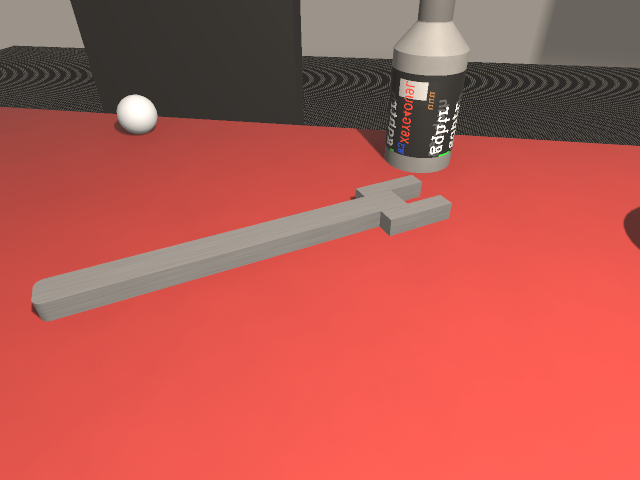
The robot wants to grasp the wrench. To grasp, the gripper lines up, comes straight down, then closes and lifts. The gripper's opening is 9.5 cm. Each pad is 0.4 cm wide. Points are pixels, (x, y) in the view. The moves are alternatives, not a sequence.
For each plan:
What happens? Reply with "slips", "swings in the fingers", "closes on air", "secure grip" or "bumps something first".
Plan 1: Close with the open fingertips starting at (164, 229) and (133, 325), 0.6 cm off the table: swings in the fingers
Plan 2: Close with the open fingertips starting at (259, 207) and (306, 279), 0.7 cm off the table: secure grip
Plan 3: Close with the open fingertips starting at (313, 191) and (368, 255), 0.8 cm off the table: swings in the fingers
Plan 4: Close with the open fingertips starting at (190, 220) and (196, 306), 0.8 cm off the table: swings in the fingers
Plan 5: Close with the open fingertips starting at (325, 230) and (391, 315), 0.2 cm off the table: bumps something first
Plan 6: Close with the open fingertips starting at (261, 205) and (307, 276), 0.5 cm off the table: secure grip
